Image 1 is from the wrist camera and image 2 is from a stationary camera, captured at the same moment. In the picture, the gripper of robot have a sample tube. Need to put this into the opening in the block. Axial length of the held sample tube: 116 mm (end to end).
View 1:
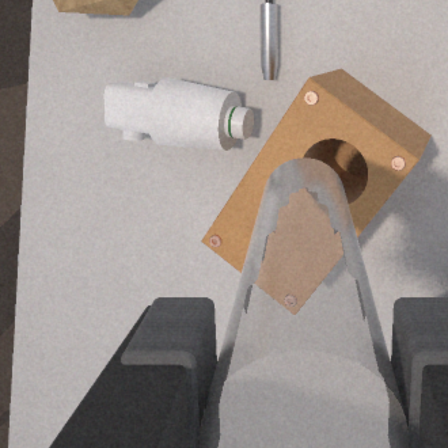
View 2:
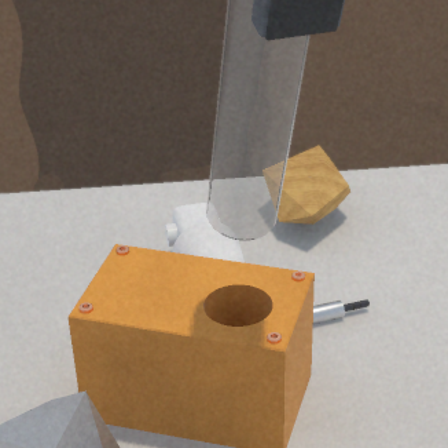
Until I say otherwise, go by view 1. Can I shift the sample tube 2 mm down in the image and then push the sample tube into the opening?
No. Swing the sample tube's back end 17 deg left, pivoting on its leading end. Then make that move, and push it straight in.
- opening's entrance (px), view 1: (333, 173)
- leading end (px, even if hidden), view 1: (304, 197)
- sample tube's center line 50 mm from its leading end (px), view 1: (304, 252)
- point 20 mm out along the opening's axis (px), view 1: (320, 186)
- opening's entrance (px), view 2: (238, 305)
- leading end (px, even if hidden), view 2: (241, 215)
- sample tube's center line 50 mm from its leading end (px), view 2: (255, 113)
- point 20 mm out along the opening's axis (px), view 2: (237, 263)
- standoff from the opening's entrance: 41 mm
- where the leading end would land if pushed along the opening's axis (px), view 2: (243, 304)
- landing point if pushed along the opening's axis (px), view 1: (334, 168)

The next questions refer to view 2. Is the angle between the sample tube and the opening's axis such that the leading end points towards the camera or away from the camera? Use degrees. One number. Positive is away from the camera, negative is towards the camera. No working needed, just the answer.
16

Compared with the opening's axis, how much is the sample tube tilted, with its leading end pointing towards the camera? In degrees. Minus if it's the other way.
-16
